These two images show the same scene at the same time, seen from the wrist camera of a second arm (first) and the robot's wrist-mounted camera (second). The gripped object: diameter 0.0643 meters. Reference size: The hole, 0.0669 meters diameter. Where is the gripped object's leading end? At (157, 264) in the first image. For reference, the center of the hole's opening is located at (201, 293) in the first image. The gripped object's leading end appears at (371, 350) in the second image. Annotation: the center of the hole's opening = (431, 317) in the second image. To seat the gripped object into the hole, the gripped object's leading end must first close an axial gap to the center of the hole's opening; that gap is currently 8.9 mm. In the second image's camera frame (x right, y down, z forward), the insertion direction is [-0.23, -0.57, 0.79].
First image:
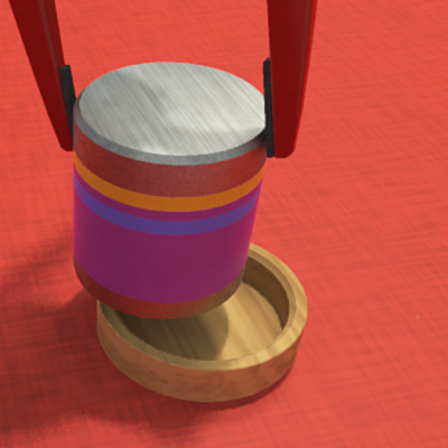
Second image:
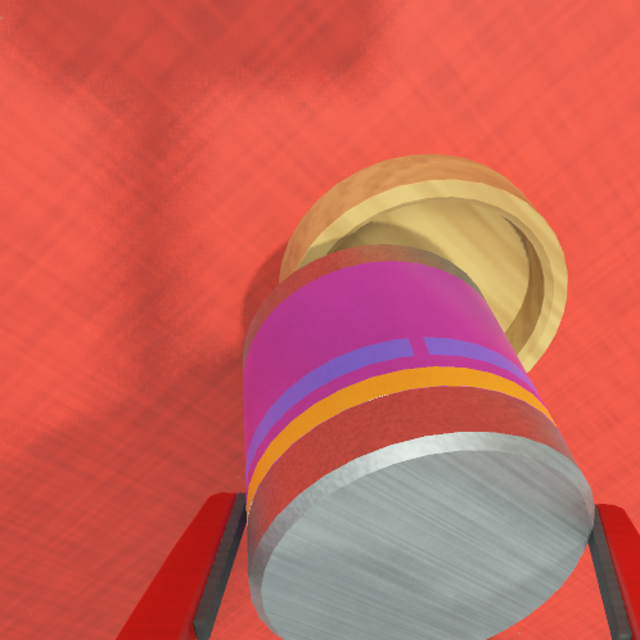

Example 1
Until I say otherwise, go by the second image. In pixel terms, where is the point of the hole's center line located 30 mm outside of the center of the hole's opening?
(461, 387)
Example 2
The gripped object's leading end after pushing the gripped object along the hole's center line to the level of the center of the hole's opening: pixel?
(366, 331)
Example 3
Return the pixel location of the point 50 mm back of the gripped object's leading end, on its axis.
(413, 500)
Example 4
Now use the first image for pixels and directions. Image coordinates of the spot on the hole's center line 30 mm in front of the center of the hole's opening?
(211, 230)
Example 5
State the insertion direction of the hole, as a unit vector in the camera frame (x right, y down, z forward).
[0.01, 0.71, 0.70]
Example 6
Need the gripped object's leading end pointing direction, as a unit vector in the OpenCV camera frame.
[0.01, 0.71, 0.70]
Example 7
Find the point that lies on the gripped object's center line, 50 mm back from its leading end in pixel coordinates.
(169, 149)
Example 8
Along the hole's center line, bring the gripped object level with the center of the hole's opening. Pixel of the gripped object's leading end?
(155, 282)
